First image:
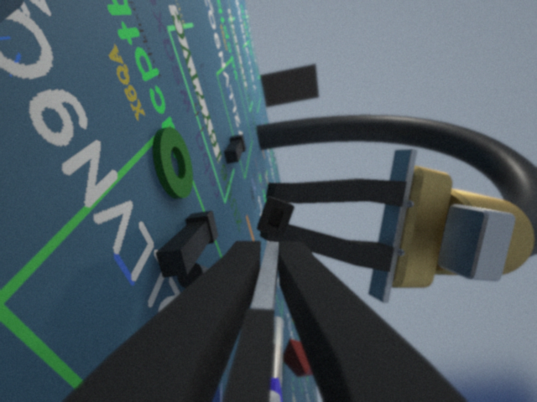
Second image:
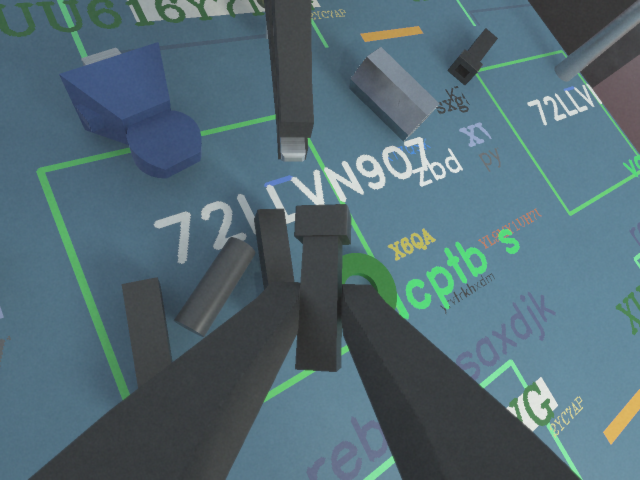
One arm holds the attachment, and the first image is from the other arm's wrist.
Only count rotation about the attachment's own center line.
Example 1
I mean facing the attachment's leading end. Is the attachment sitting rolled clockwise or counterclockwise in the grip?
clockwise
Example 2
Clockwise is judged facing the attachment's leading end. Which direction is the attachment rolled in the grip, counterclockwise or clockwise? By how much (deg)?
clockwise, 11°
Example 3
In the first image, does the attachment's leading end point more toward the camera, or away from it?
toward
